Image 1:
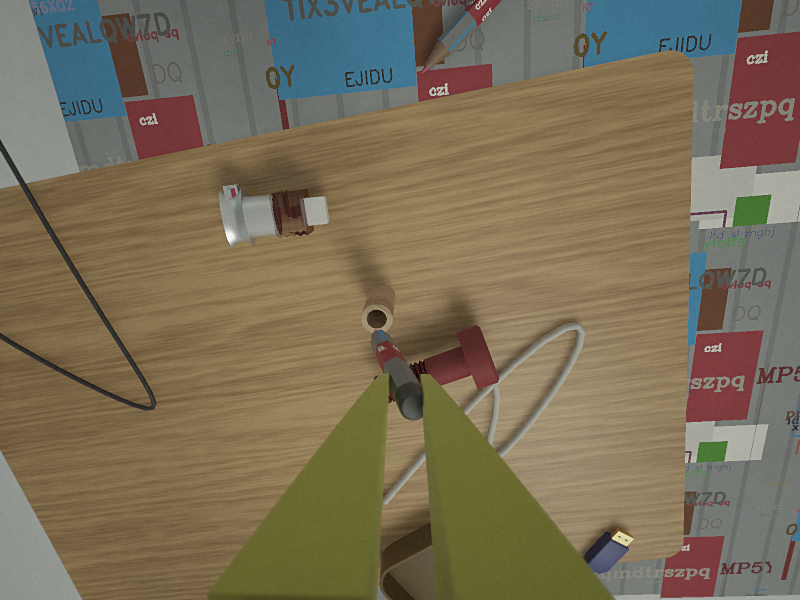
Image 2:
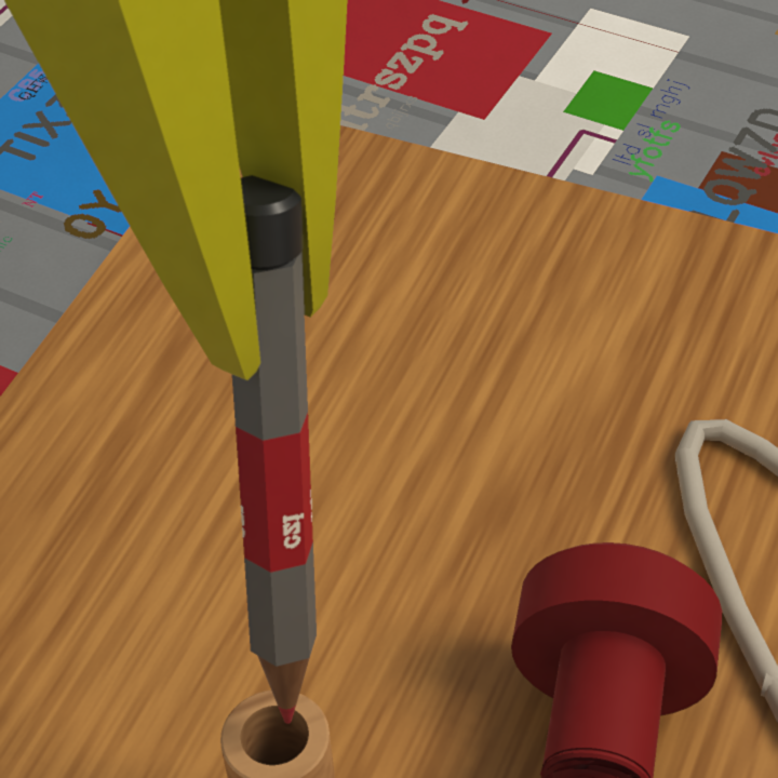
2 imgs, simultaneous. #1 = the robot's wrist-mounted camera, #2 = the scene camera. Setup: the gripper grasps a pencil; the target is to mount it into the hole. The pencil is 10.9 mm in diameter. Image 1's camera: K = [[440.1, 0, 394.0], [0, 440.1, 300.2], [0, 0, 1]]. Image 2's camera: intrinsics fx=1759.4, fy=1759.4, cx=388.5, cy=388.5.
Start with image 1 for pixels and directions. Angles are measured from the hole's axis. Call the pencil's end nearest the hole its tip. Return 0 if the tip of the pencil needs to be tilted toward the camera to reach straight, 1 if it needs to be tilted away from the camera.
0

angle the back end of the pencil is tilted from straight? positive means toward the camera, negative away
+9°

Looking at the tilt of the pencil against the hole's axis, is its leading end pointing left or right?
left

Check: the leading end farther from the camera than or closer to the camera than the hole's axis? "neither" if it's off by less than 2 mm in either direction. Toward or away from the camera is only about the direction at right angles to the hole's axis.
farther

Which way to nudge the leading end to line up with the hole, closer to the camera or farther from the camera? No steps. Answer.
closer
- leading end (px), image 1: [375, 330]
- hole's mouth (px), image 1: [376, 319]
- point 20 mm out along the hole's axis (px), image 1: [373, 332]
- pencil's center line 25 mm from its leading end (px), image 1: [382, 344]
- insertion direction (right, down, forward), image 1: [0.04, -0.32, 0.95]
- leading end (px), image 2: [287, 721]
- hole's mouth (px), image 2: [274, 734]
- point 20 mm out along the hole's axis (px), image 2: [263, 668]
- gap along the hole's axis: 8 mm
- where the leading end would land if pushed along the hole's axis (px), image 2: [291, 745]
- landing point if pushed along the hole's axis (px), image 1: [376, 325]

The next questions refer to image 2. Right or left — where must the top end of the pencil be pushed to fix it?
It must be pushed to the left.

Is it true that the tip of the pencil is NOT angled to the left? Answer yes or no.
no
